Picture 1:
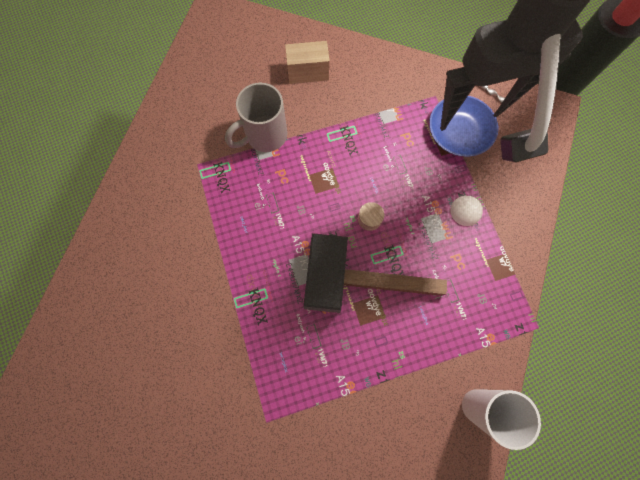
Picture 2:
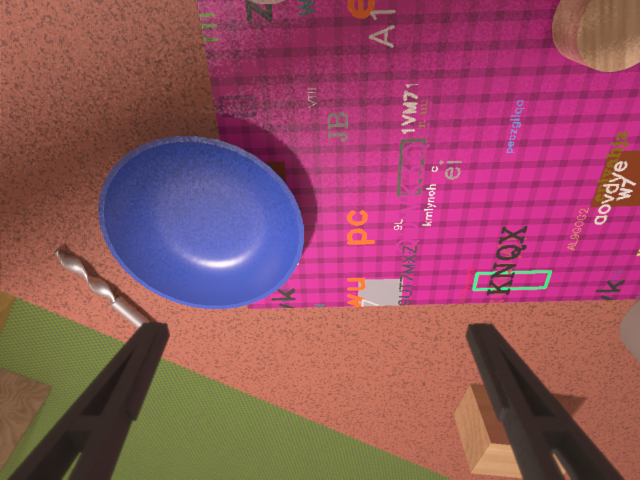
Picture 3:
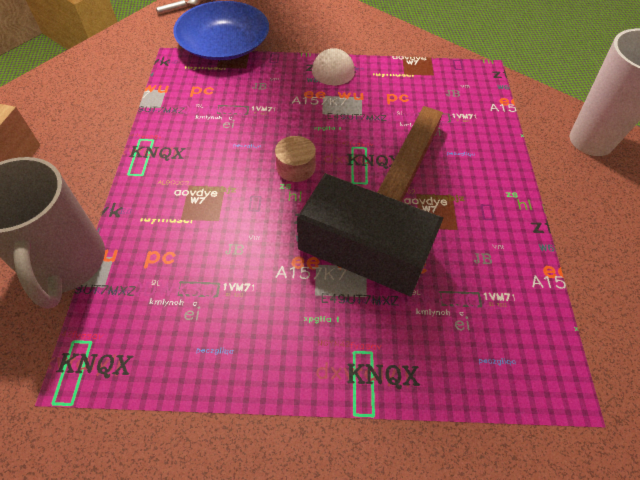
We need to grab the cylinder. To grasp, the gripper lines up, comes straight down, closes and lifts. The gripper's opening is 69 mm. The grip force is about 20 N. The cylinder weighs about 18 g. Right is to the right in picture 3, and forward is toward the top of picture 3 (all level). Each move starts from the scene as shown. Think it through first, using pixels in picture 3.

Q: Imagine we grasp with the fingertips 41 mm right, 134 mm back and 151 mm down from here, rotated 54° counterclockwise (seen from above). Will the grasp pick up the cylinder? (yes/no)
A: Open fingertips: (271, 145) and (322, 178)
Their height above the table: 7 mm
Way in: clear.
The fingers overlap it by 18 mm from their tips.
Width at the pads: 39 mm
Once gripped, the pads press on it head-on.
Weight: about 18 g
Center of mass: (295, 158), 2 mm horizontally from the middle of where it's gripped
The pads can hold that.
Answer: yes

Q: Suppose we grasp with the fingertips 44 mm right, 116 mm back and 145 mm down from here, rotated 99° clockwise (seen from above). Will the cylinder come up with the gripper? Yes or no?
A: Open fingertips: (267, 138) and (332, 150)
Their height above the table: 13 mm
Way in: clear.
The fingers overlap it by 12 mm from their tips.
They meet a corner or a slope.
That's too steep for friction to hold.
Answer: No

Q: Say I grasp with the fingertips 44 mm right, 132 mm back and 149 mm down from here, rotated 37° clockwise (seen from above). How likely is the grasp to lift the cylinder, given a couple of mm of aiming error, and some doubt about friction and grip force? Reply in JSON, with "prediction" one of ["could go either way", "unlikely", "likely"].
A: Open fingertips: (275, 177) and (321, 140)
Their height above the table: 9 mm
Way in: clear.
The fingers overlap it by 15 mm from their tips.
Width at the pads: 39 mm
Once gripped, the pads press on it head-on.
Weight: about 18 g
Center of mass: (295, 158), 1 mm horizontally from the middle of where it's gripped
The pads can hold that.
Answer: {"prediction": "likely"}

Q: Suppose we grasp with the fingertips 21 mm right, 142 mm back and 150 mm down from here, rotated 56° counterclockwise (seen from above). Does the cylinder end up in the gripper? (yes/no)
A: Open fingertips: (251, 150) and (303, 183)
Their height above the table: 8 mm
Way in: clear.
The fingers overlap it by 17 mm from their tips.
They only catch its edge, so the first finger pushes it aside.
Answer: no
